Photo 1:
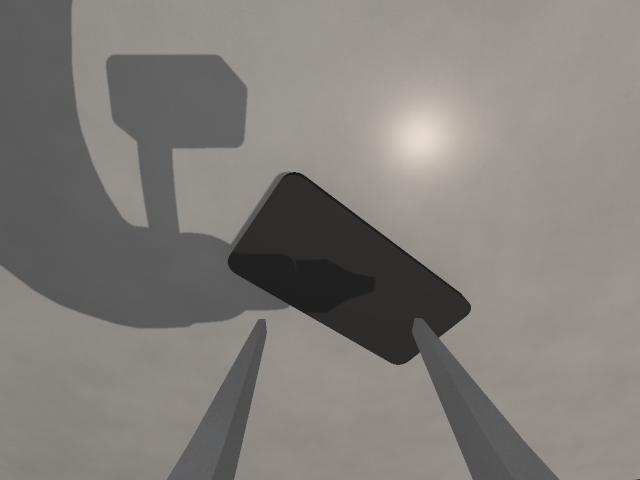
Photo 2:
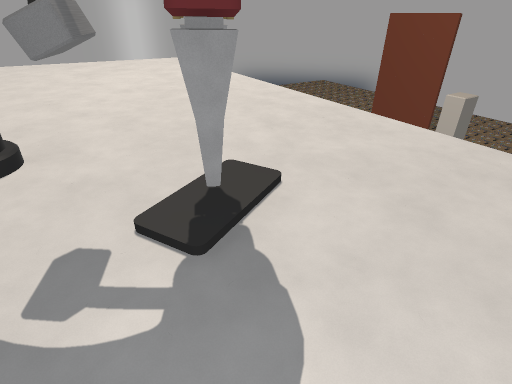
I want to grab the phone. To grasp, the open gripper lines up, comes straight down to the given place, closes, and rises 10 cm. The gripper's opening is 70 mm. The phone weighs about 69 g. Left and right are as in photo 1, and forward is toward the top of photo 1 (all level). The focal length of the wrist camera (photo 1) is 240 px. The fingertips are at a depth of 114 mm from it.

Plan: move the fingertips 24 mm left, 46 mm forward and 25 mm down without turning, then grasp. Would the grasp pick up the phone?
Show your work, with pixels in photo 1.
Open fingertips: (218, 215) and (361, 215)
Their height above the table: 17 mm
Way in: clear.
Between the pads: nothing. They close 9 mm short of it.
Answer: No.
